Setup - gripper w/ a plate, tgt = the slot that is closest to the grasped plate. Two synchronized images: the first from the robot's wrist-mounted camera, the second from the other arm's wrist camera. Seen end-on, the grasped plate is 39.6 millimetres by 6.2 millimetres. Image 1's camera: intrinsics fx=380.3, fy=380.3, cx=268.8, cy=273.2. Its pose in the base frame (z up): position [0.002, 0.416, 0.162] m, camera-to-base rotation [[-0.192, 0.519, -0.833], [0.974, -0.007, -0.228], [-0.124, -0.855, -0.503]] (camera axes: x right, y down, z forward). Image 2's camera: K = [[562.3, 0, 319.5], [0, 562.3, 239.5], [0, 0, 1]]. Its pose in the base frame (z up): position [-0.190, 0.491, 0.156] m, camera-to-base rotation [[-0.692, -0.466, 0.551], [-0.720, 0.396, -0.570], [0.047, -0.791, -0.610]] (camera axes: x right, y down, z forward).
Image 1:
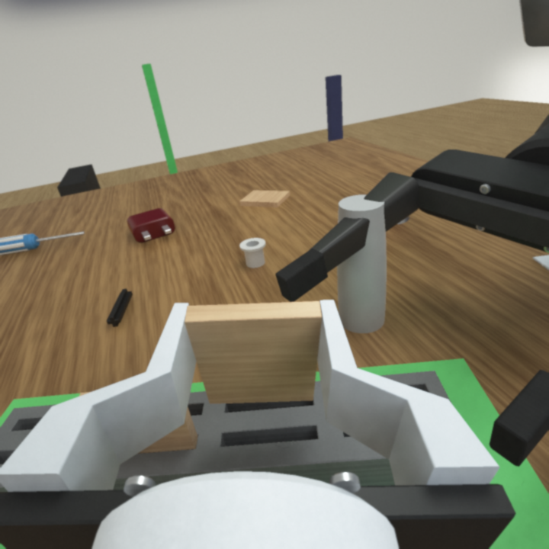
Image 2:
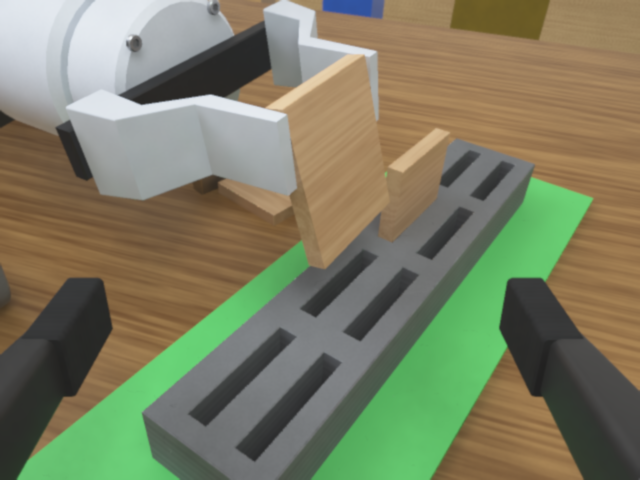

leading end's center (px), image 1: (261, 394)
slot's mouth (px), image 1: (268, 435)
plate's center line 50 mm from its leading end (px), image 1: (253, 313)
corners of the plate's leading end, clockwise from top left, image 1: (211, 389), (311, 385), (313, 400), (209, 404)
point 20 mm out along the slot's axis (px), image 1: (262, 402)
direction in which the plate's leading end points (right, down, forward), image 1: [0.03, 0.71, 0.71]
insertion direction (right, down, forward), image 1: [0.12, 0.86, 0.50]
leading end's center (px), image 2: (351, 232)
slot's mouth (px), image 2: (341, 280)
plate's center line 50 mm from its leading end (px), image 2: (319, 83)
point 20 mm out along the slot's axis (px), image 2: (345, 234)
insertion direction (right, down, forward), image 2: [-0.05, 0.79, 0.61]
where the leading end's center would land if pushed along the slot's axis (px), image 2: (346, 282)
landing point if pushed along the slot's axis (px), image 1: (268, 431)
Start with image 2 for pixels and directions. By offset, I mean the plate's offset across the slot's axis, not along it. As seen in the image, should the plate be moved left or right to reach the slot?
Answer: Left
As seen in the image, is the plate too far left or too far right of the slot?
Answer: Too far right
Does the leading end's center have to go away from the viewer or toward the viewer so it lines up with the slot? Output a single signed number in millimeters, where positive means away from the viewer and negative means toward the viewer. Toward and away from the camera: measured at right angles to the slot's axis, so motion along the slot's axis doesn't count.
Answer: 1
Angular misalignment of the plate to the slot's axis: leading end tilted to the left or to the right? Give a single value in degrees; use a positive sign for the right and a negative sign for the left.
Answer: 15
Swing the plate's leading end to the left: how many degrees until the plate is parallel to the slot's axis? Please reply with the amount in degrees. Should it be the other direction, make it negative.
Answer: 15
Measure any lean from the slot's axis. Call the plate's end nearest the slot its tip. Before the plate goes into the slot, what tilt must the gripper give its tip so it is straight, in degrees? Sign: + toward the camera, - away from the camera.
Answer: -3°
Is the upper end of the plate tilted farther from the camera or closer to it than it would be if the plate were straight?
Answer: farther
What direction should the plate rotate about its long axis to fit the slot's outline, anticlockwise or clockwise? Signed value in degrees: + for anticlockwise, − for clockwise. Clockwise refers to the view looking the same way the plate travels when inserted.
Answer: 0
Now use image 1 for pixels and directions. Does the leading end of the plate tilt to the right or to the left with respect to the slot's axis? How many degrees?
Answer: left, 3°
